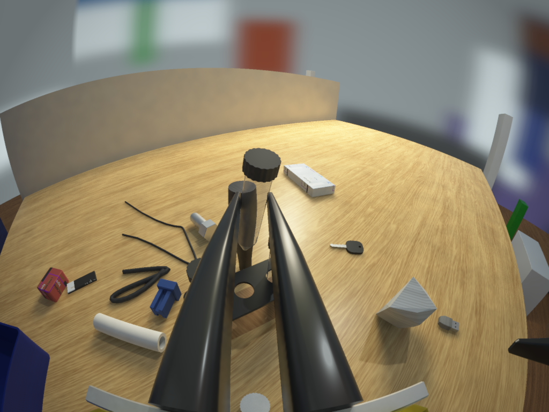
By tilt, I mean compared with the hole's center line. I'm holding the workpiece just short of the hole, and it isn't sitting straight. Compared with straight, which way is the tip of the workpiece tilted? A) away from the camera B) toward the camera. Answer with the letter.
A
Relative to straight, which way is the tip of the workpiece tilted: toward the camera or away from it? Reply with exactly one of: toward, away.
away
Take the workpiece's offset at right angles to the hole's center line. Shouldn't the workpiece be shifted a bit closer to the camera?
Yes
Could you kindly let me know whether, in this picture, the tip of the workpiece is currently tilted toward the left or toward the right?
The tip is tilted toward the left.
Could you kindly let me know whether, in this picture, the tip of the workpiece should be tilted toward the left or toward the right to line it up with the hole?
The tip should be tilted toward the right.
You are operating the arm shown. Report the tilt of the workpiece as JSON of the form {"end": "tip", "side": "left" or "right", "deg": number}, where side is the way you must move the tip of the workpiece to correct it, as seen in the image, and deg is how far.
{"end": "tip", "side": "right", "deg": 5}
